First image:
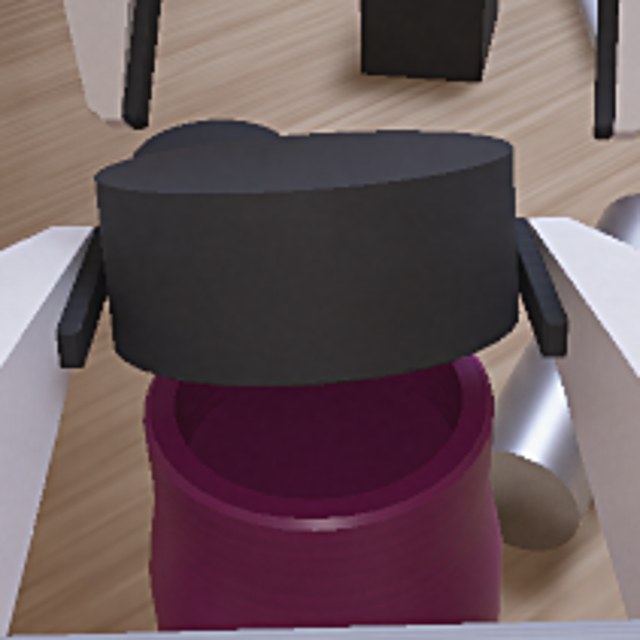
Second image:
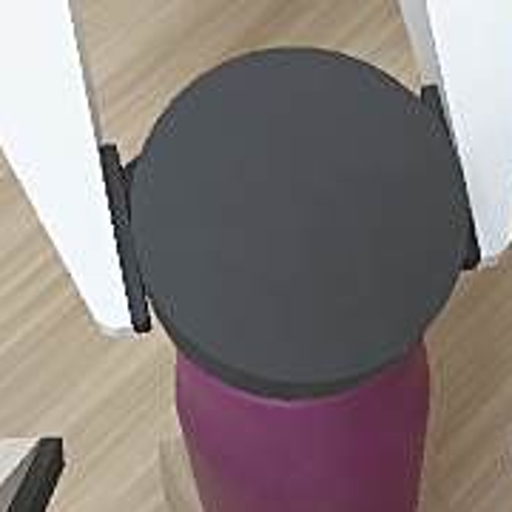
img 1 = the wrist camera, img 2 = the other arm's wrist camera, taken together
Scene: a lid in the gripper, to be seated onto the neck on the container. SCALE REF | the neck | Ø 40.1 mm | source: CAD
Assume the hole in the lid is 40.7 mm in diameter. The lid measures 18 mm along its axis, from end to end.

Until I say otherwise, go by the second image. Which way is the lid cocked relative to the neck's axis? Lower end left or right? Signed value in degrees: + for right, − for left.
-5
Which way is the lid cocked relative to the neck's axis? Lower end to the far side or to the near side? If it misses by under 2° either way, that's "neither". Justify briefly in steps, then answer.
If it were straight, the lid would be seen about 38° from end-on
It's seen about 15° from end-on
Its tail end leans 38 - 15 = 23° to the near side, so its lower end points to the far side
Answer: far side
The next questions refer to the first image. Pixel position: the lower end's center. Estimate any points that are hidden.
[317, 325]
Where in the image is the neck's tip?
[318, 394]
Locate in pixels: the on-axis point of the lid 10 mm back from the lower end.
[310, 235]
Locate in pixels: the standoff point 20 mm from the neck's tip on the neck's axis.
[311, 252]
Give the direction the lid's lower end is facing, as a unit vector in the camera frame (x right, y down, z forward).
[0.07, 0.97, 0.24]
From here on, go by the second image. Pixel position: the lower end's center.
[292, 249]
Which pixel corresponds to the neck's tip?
[296, 292]
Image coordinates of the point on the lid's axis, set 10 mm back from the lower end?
[297, 231]
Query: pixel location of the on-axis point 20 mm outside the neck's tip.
[290, 205]
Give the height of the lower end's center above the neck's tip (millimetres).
10.2 mm
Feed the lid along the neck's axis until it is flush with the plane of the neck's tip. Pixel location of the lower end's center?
[295, 291]
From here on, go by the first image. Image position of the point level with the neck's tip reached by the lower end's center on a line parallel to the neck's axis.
[320, 394]
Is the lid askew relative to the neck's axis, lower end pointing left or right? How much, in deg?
right, 2°
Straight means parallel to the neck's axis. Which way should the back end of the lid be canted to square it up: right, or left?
It should be canted right.
